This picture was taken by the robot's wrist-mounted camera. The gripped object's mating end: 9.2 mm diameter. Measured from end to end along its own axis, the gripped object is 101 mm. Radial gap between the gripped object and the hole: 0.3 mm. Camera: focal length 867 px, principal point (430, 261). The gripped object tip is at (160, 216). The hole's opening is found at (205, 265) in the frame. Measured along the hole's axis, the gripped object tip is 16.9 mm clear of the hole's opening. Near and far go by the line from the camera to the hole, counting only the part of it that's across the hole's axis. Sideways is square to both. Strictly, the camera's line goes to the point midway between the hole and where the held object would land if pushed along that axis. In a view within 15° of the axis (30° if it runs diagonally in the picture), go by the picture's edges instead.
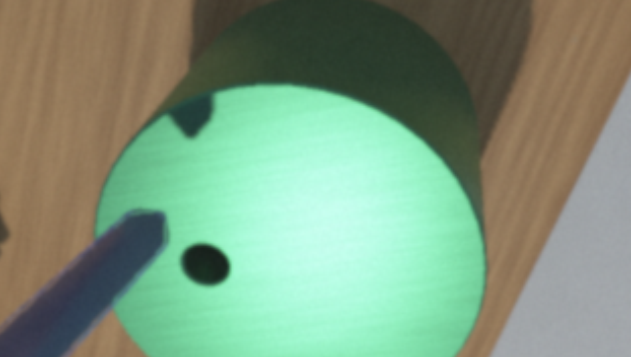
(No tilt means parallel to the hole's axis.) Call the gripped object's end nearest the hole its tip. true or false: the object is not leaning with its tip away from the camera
false
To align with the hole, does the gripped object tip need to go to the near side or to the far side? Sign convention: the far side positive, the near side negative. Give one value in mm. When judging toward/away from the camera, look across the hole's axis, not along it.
+16.5
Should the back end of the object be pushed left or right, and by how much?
Right, 6°
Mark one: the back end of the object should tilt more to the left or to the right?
right
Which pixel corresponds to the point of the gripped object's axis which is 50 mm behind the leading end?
(25, 351)
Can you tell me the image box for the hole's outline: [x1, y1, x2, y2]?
[182, 245, 228, 284]
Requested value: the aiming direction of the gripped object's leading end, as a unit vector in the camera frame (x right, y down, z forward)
[0.07, -0.40, 0.91]
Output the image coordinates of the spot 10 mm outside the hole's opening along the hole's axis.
(193, 290)
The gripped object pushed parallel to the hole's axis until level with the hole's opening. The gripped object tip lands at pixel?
(185, 177)
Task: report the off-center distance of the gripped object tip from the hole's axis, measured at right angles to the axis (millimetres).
20.4 mm
